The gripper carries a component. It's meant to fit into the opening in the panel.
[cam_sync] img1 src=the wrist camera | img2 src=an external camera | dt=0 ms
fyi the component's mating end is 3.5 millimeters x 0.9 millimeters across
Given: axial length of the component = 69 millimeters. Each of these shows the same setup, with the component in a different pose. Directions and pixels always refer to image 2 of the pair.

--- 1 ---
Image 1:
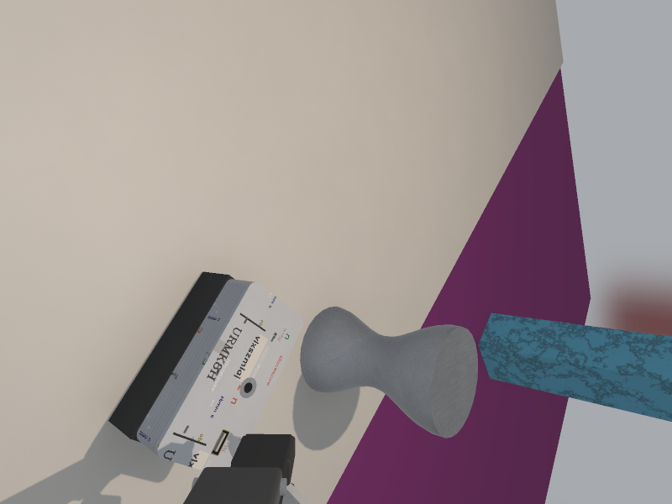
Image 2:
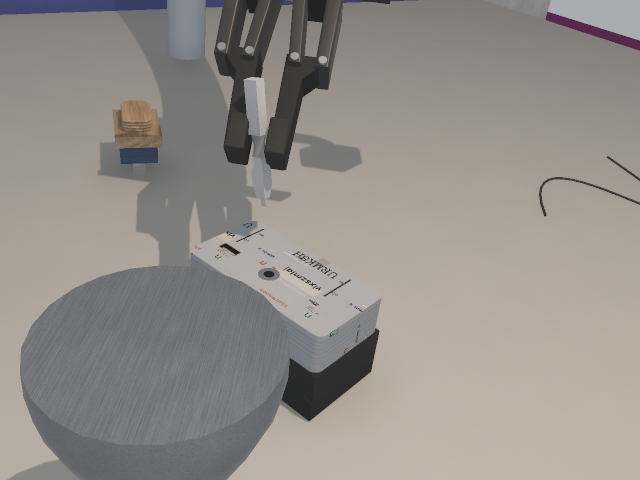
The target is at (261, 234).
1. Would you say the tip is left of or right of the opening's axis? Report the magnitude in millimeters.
right, 0.5 mm
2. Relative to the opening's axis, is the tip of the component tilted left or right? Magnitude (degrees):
right, 8°

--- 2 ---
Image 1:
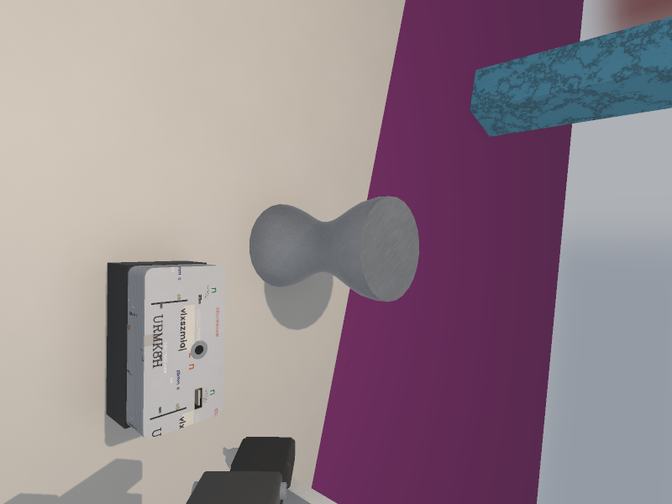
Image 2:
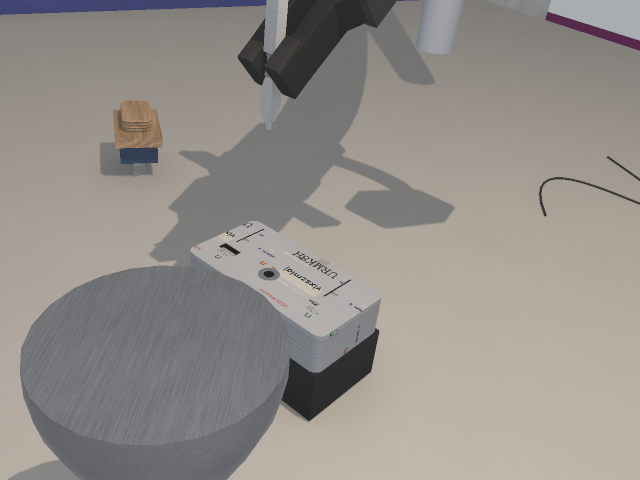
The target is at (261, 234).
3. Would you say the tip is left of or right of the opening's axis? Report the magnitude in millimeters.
0.0 mm
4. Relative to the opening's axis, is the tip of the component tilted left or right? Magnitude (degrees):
0°

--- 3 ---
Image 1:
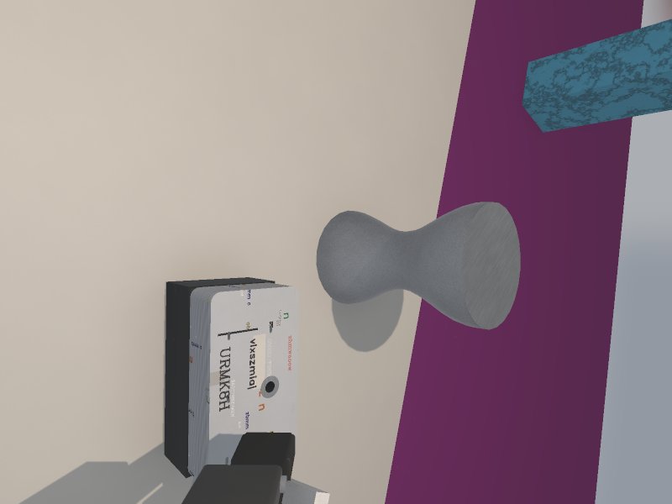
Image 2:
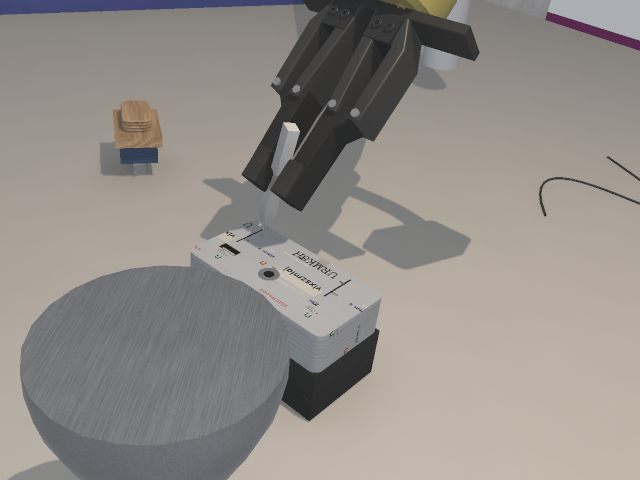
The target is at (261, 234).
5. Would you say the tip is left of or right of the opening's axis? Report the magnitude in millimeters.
right, 0.7 mm
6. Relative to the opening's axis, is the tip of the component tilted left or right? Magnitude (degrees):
left, 9°
